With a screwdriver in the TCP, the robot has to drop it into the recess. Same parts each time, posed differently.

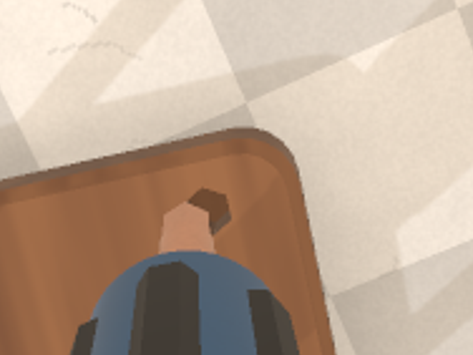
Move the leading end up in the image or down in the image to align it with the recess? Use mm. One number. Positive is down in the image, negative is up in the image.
3.0

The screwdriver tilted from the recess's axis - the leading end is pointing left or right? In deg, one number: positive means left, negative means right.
4

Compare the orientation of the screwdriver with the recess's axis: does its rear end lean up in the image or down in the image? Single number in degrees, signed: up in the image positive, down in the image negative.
0

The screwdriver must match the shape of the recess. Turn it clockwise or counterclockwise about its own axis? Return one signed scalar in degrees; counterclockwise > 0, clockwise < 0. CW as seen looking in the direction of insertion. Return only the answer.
10
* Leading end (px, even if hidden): (186, 225)
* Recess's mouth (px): (207, 211)
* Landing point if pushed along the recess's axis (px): (196, 191)

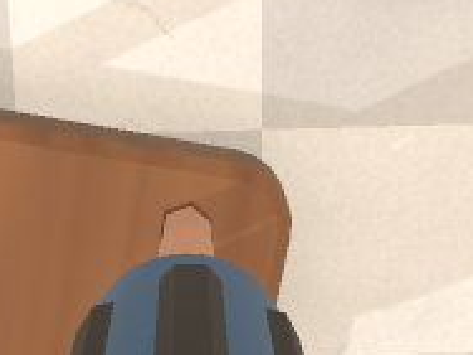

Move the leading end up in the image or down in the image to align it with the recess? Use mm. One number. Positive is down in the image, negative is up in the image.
-0.1

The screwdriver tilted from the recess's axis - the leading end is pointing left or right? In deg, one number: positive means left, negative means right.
0

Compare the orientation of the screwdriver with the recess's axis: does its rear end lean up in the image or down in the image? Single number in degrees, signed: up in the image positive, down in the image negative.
0

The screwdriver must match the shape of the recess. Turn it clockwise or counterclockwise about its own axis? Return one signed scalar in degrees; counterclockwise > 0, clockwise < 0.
0
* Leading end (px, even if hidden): (186, 230)
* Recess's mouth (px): (186, 228)
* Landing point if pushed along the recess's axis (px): (186, 229)

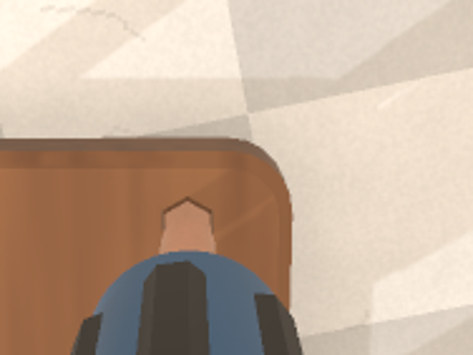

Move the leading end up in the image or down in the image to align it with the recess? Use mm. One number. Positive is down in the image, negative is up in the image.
0.0

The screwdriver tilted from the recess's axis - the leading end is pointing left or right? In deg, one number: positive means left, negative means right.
0

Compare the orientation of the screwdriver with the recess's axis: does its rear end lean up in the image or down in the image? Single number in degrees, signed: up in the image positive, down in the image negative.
0

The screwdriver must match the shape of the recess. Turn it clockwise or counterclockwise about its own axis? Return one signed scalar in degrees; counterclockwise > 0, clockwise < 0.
0
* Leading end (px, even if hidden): (187, 225)
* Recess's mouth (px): (187, 224)
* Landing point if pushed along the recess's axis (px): (187, 224)
